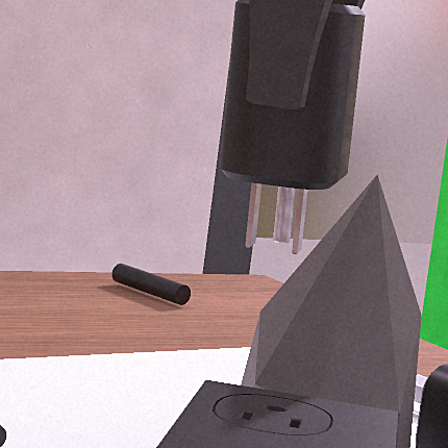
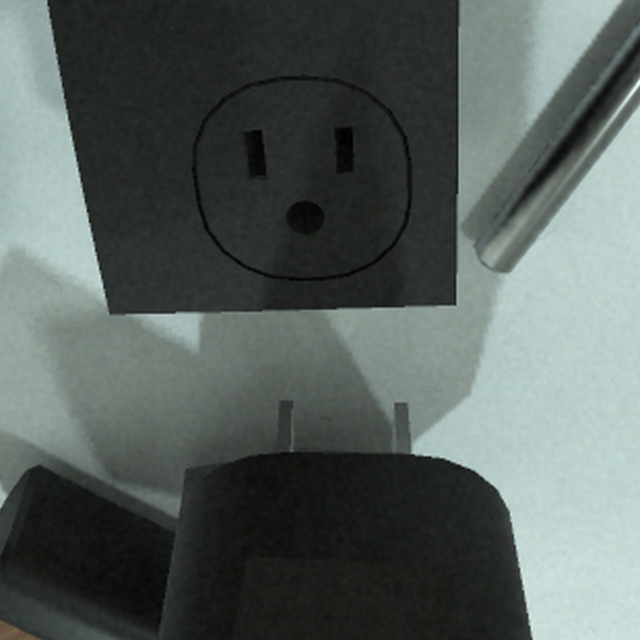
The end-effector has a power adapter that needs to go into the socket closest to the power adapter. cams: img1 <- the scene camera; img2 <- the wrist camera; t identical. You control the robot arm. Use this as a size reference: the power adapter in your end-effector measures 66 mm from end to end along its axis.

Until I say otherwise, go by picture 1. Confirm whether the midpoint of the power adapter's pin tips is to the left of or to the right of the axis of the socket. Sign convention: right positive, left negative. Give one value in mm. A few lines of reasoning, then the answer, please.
Tip at (277, 245), socket at (273, 413)
Gap along the axis ≈ 42.8 mm
Pushed straight in, it lands at (256, 398)
Its miss has a component of 18.2 px left
Scale that way ≈ 3.7 px/mm
Offset = 18.2 / 3.7 = 4.9 mm
So: -4.9
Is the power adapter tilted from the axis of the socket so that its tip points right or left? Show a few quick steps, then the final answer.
Tip at (277, 245)
30 mm back along its center line: (288, 136)
If it were straight, that would be at (291, 136)
The difference has a component of 3.1 px left
At about 3.71 px/mm, that's 3.1 / 3.71 = 0.8 mm
Its back end leans asin(0.8 / 30) = 2° that way, so its tip points right
So: right
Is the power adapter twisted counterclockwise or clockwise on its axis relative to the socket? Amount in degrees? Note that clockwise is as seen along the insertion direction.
4 degrees clockwise
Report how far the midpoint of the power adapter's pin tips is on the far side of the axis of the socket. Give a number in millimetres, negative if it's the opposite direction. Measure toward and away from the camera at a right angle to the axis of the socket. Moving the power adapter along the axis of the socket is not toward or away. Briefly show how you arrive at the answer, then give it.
Picture 1: tip at (277, 245), socket at (273, 413)
Picture 2: tip at (342, 454), socket at (302, 184)
Let g be the gap along the axis, d the offset away from picture 1's camera, and s the offset to the right in picture 1
s ≈ -4.9 mm
In picture 1 it looks 44.6 mm out along the axis: 0.96 g + 0.28 d = 44.6
In picture 2 it looks 30.5 mm out along the axis: 0.49 g + 0.84 d + 0.23 s = 30.5
Solving: g = 42.8 mm, d = 12.7 mm
So: 12.7
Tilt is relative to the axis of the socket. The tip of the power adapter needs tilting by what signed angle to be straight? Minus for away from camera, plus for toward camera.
+3°
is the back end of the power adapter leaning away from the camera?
no
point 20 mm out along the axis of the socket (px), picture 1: (283, 340)
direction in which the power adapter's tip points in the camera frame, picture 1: [-0.10, 0.99, 0.13]
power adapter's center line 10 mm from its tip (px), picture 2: (342, 515)
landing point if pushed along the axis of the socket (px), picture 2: (348, 251)
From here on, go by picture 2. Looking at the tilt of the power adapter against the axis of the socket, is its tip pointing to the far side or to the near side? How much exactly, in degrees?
3 degrees to the far side
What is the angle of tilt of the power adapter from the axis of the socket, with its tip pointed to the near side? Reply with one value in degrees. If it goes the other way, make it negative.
-3
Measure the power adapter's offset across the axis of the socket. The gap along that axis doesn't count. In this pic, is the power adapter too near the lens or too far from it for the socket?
Too far
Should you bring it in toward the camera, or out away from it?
In toward the camera
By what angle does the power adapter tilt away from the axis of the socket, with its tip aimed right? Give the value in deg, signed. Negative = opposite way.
-1
